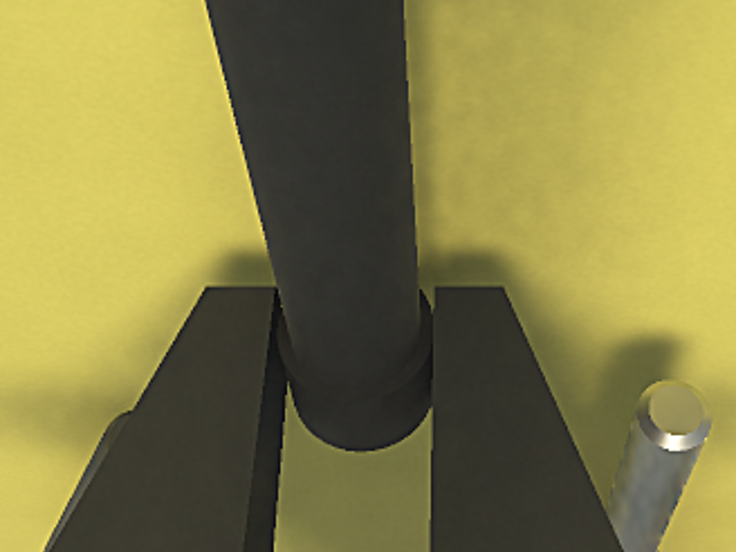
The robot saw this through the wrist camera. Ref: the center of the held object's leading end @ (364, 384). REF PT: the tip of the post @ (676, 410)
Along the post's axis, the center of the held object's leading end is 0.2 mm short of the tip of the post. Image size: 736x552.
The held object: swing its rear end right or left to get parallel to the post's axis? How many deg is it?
0.0°
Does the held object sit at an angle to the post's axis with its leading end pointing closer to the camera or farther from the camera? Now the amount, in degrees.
0.0°
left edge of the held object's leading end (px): (293, 375)
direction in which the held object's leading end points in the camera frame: [0.00, 0.57, 0.82]
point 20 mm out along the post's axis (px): (706, 327)
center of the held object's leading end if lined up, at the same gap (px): (676, 409)
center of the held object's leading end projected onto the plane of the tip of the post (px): (364, 384)
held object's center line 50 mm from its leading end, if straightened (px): (323, 112)
